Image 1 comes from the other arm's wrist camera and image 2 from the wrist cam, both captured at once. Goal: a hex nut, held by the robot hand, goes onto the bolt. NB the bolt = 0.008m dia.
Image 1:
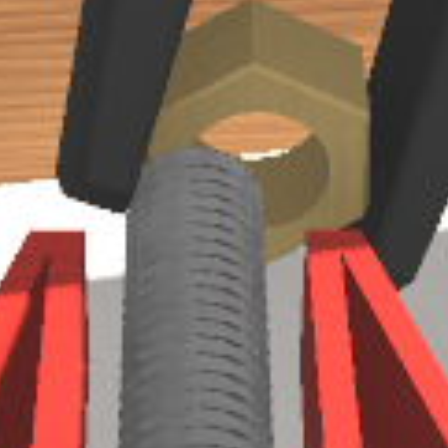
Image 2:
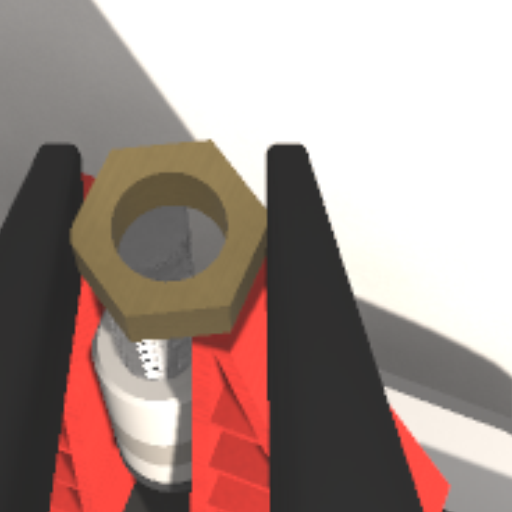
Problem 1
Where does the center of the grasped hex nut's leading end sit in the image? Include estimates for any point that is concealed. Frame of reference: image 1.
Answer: (257, 172)
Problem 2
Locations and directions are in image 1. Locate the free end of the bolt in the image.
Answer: (194, 198)
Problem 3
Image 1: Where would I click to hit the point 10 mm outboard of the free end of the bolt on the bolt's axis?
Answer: (193, 96)
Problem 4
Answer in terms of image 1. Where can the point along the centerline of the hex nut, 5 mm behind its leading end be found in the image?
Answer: (254, 120)
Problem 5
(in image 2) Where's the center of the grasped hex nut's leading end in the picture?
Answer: (173, 257)
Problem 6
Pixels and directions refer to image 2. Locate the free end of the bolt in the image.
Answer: (138, 221)
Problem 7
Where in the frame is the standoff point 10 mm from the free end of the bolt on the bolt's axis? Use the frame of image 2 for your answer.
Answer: (129, 171)
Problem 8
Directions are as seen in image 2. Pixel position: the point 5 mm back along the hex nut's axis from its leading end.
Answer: (170, 234)
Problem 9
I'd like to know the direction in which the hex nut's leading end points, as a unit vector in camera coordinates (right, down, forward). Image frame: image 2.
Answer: [0.00, 0.39, 0.92]
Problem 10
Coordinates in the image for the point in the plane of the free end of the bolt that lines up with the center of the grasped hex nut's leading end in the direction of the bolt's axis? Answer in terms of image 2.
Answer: (173, 258)
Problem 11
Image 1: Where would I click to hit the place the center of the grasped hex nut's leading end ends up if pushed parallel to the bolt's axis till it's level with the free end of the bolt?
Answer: (257, 174)
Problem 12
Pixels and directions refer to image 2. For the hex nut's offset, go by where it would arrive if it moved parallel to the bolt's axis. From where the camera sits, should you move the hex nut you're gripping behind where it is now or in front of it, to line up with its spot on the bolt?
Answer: Behind
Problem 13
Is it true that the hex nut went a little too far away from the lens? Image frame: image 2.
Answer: No
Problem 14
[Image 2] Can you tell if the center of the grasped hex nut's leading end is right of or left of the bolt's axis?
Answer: Right
